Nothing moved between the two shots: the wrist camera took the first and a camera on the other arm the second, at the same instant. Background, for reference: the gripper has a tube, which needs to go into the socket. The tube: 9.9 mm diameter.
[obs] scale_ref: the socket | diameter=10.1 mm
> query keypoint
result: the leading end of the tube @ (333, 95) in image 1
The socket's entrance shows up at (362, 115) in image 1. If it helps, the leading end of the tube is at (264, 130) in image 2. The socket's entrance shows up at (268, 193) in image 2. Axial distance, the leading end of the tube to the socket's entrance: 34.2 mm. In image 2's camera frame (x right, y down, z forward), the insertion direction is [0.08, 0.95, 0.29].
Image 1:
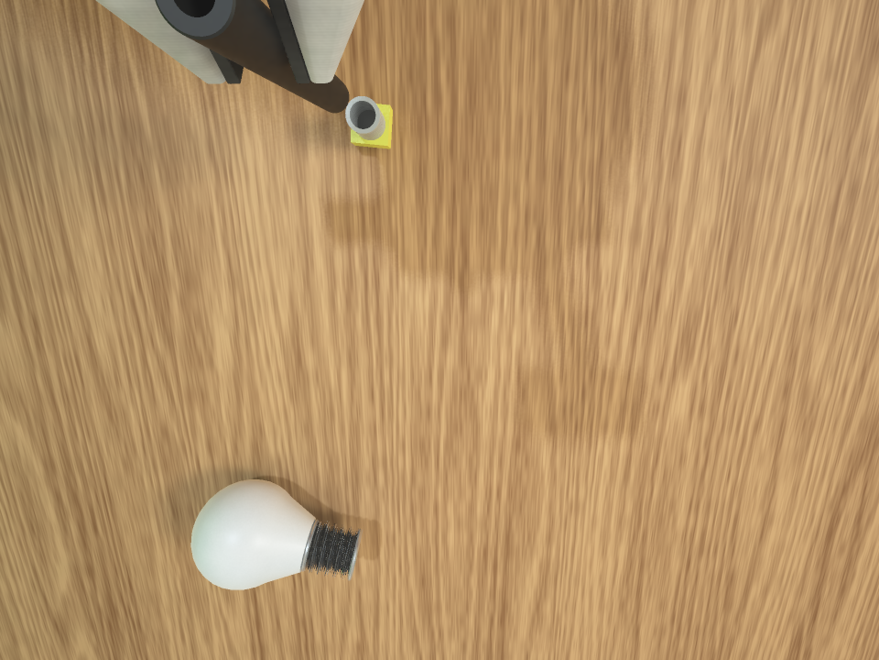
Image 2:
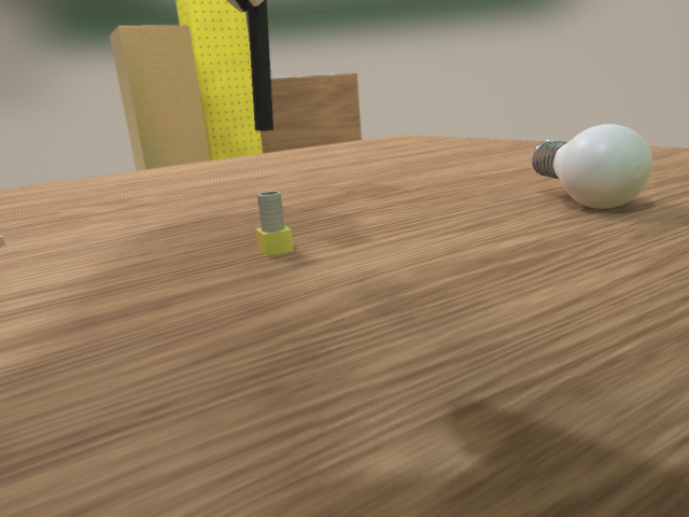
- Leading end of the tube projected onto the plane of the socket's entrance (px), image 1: (352, 115)

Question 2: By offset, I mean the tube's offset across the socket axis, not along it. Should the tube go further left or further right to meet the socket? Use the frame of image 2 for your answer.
left

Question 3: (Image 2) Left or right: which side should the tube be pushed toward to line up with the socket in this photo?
left
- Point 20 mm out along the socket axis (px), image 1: (353, 104)

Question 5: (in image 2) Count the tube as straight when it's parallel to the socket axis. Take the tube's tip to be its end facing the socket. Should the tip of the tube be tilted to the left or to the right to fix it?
The tip should be tilted to the right.

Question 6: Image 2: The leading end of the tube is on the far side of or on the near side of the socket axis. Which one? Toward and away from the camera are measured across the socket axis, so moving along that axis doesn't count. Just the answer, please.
Near side

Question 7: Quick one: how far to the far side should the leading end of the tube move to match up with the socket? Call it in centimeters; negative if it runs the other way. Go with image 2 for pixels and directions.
0.3
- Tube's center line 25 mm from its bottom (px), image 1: (316, 83)

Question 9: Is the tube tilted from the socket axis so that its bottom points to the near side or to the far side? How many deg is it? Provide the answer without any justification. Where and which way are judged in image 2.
3 deg to the near side

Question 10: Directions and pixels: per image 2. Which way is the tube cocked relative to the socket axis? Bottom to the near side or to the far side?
Near side
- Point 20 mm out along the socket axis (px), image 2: (264, 157)
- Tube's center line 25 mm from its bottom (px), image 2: (261, 81)
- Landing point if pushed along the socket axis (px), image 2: (272, 194)
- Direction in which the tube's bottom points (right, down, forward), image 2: [0.02, 0.97, 0.23]

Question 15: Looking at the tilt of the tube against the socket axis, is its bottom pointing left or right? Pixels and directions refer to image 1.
Left
